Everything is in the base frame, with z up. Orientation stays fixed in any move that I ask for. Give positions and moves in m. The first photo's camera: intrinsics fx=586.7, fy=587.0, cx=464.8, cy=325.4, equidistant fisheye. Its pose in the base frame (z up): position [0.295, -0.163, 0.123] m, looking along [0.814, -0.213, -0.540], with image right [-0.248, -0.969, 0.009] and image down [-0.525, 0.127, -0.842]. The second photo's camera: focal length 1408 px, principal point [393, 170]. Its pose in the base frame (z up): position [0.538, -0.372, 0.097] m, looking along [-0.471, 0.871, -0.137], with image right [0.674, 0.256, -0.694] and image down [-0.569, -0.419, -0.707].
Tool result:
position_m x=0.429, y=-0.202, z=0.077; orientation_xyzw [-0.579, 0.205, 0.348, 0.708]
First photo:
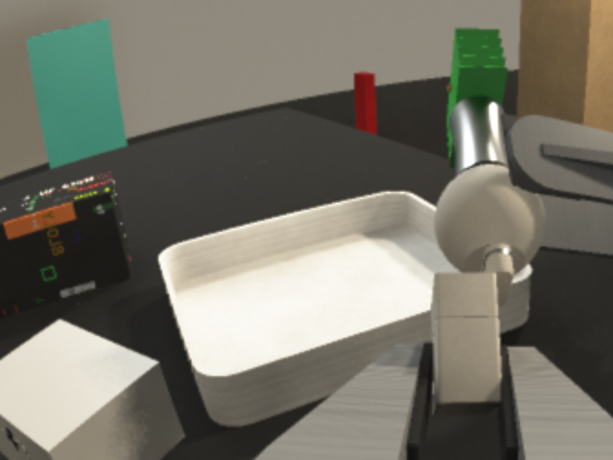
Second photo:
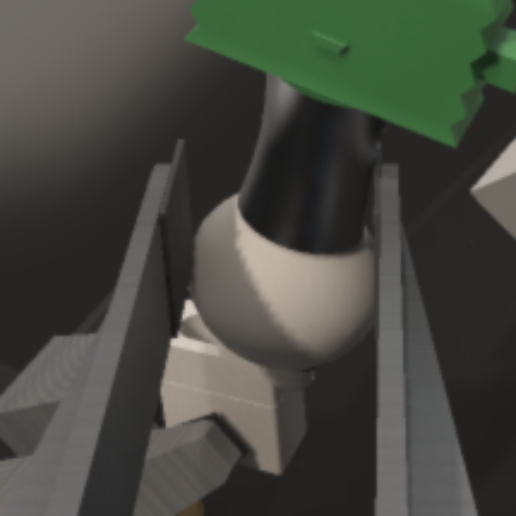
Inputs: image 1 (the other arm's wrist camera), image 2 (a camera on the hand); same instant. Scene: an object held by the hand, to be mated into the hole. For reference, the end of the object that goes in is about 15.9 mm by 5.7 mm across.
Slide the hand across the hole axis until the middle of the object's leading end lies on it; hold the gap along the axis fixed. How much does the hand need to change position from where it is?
x=-0.006, y=0.010, z=0.009
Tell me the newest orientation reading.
[-0.579, 0.205, 0.348, 0.708]
